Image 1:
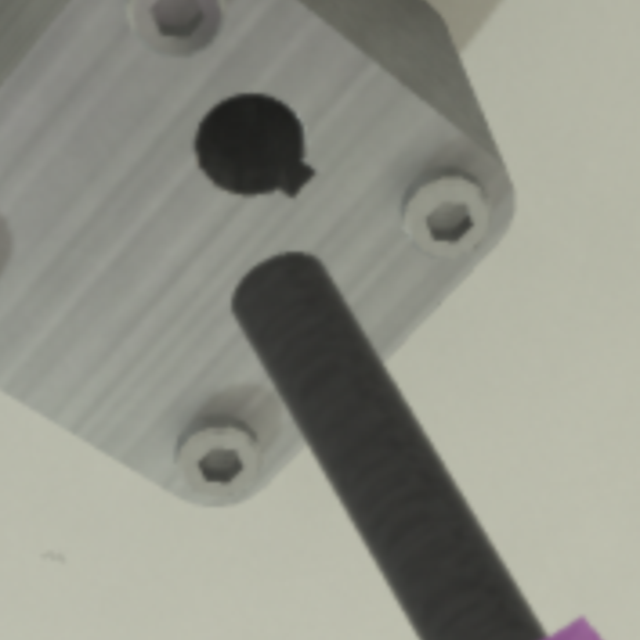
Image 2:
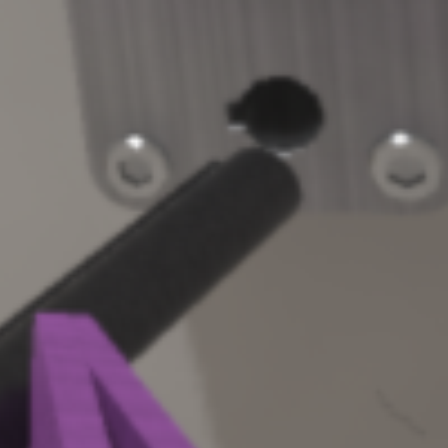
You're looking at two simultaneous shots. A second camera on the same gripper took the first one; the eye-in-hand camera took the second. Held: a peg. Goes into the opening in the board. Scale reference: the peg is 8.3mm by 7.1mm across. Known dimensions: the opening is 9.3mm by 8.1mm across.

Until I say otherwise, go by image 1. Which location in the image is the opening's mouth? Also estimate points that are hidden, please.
(251, 146)

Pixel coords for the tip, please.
(279, 292)

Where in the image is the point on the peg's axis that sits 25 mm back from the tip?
(436, 558)

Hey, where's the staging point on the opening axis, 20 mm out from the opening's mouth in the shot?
(290, 289)

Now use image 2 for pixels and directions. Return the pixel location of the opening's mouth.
(280, 114)

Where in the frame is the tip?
(262, 184)

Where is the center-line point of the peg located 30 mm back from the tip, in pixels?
(75, 344)

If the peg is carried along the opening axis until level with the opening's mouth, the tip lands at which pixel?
(279, 106)

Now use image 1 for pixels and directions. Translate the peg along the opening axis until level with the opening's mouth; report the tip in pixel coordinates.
(243, 155)

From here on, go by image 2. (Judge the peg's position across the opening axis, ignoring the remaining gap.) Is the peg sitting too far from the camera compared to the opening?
No

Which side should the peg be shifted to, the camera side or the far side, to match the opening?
The far side, 0.9 mm.

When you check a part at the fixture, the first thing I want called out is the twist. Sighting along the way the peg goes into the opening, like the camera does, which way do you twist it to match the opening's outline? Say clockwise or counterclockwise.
counterclockwise

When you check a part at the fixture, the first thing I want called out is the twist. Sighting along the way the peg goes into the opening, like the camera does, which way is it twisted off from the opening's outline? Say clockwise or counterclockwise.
clockwise

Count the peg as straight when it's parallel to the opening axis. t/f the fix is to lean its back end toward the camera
true

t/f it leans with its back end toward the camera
false

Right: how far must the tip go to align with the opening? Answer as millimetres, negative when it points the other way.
+0.3
